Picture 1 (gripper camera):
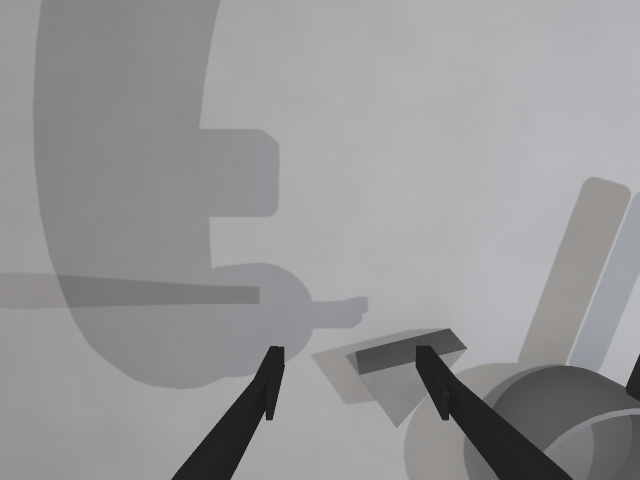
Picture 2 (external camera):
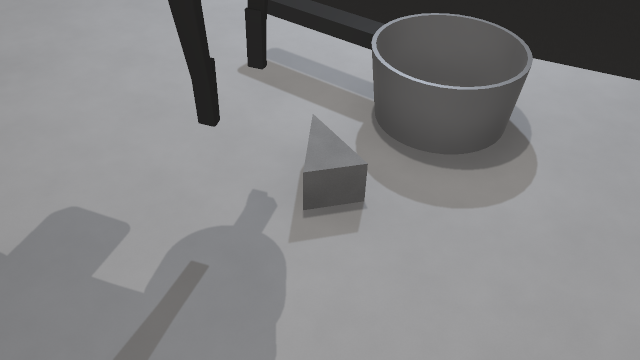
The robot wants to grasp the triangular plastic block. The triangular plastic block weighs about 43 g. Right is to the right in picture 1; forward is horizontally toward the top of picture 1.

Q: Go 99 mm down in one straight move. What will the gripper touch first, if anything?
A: The table
